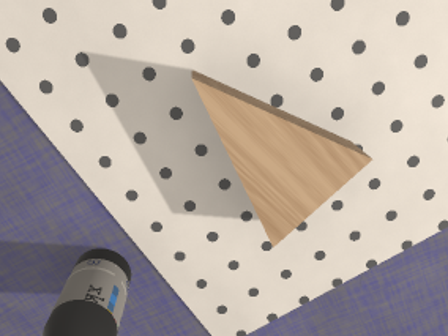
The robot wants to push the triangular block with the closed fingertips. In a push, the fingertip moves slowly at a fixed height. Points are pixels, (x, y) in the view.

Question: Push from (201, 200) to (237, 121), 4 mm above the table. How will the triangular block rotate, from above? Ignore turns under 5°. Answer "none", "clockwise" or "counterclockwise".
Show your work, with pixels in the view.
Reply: In the view, it goes mostly up.
The center of mass is at (275, 156). Projected to the push's height, it's at (271, 149).
The push's line passes left of the center of mass.
Pushing up, left of the center of mass, turns it clockwise.
Answer: clockwise
